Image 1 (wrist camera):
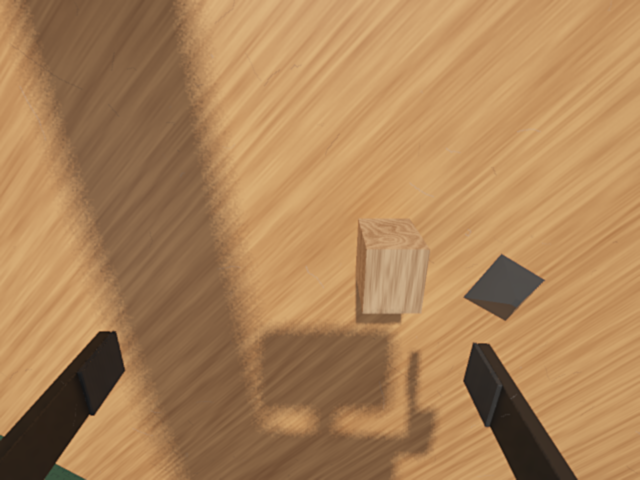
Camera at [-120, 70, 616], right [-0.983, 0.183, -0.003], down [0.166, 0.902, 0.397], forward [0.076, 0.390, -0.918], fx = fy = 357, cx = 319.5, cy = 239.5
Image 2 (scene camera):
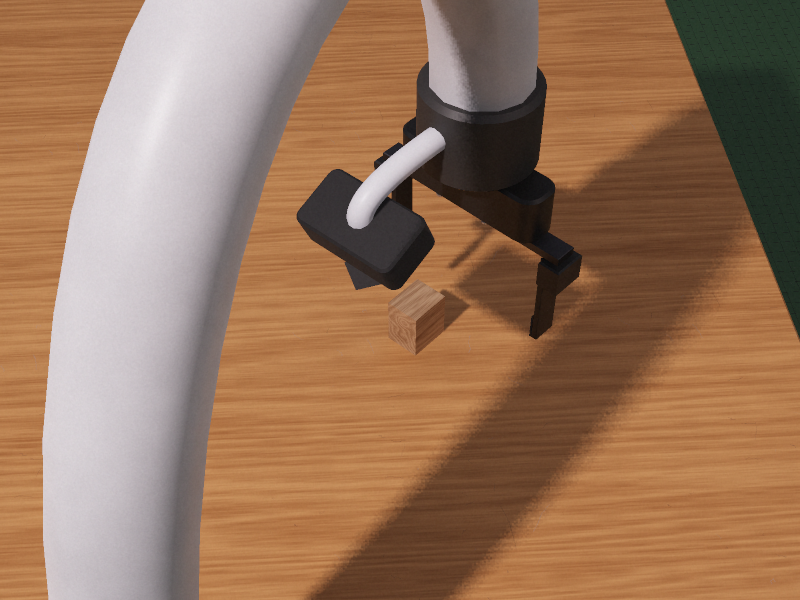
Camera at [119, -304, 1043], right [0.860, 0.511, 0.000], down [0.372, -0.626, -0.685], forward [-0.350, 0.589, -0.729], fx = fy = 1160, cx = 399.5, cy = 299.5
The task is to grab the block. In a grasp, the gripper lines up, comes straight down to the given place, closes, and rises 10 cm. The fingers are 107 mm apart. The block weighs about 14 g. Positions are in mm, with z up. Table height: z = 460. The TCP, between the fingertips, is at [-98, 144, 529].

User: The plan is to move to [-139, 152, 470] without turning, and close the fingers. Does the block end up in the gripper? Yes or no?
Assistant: Yes
